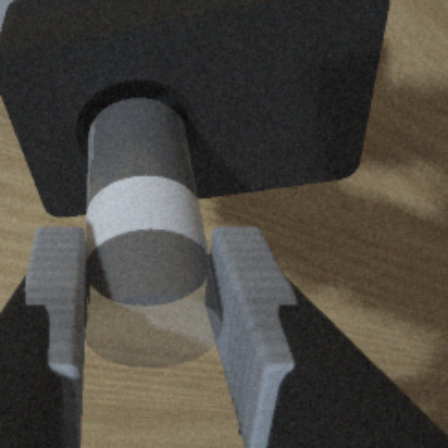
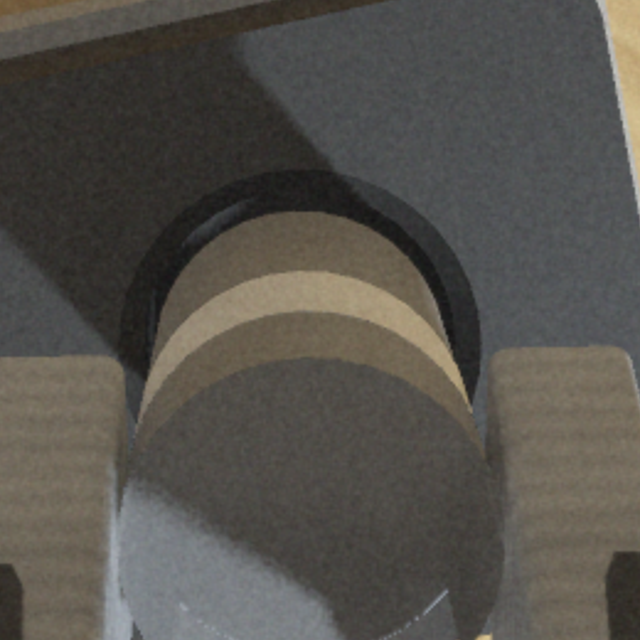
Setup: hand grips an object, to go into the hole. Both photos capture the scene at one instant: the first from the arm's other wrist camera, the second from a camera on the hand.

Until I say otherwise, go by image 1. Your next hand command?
It's lined up and straight, so push it straight in.
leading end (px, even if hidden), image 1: [136, 136]
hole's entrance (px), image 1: [136, 132]
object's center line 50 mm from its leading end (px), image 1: [151, 315]
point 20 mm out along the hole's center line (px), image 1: [141, 189]
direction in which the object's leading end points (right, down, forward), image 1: [0.00, -0.70, 0.71]
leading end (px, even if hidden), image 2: [300, 351]
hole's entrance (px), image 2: [300, 349]
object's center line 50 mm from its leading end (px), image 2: [310, 529]
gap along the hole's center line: 1.3 mm
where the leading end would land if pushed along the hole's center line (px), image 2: [299, 348]
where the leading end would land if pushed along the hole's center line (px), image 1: [136, 133]
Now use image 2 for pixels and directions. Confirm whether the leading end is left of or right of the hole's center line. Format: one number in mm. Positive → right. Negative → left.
0.0
